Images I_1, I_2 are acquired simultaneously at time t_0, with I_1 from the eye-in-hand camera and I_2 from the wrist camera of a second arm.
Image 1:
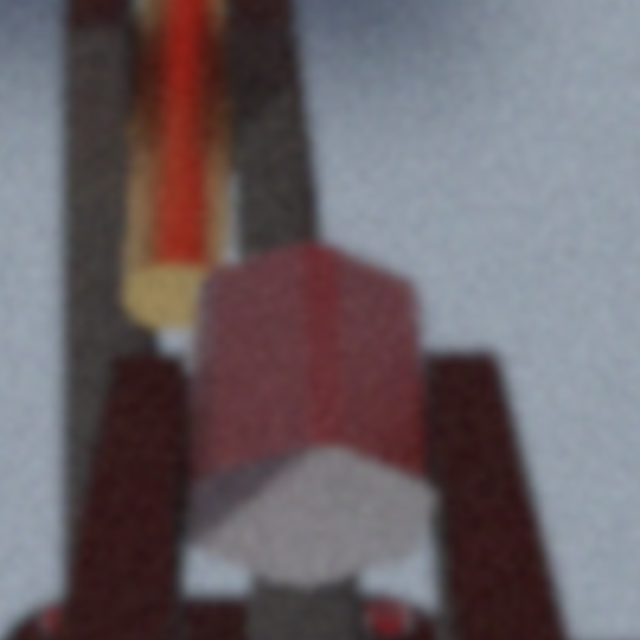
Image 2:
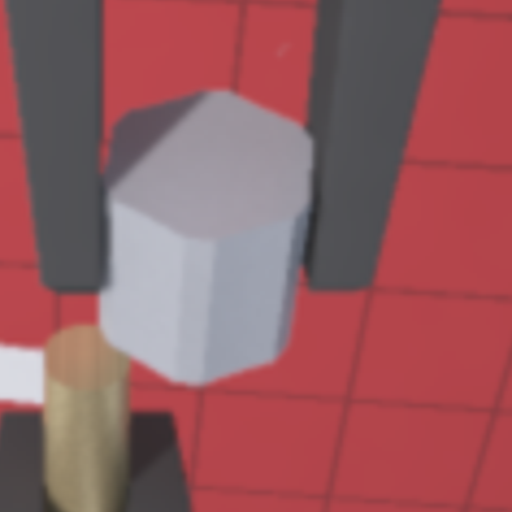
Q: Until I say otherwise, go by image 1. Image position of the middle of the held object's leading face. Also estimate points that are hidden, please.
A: (304, 314)

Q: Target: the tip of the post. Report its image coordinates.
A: (175, 297)

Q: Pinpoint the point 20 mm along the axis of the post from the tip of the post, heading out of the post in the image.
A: (167, 547)

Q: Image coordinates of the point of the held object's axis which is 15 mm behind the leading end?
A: (308, 508)

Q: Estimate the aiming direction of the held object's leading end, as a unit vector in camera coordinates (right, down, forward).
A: [0.02, -0.76, 0.64]

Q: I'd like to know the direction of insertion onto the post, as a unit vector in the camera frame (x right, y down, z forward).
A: [0.02, -0.74, 0.67]

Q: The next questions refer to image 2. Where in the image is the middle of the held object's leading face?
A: (196, 309)

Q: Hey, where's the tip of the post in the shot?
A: (86, 357)

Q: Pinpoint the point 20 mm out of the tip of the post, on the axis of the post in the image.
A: (86, 167)

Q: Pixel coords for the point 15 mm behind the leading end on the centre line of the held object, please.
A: (208, 169)

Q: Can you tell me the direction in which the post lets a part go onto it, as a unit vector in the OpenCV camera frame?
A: [0.00, 0.68, 0.74]

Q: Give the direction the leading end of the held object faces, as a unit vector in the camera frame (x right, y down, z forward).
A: [0.00, 0.66, 0.76]

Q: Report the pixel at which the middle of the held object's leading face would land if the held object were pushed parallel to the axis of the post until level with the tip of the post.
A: (194, 337)

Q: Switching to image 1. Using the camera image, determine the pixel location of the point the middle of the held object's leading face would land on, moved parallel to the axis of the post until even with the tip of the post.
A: (303, 275)

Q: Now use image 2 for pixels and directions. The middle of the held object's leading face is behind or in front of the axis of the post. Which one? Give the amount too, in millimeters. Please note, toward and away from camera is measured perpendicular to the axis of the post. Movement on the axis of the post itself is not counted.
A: Behind, 2.6 mm

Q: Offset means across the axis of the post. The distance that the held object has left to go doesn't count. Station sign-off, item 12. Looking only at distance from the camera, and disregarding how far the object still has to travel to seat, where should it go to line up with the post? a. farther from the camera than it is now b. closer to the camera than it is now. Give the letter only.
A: b

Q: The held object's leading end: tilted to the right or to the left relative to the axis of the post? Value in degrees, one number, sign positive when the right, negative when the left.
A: -0.2
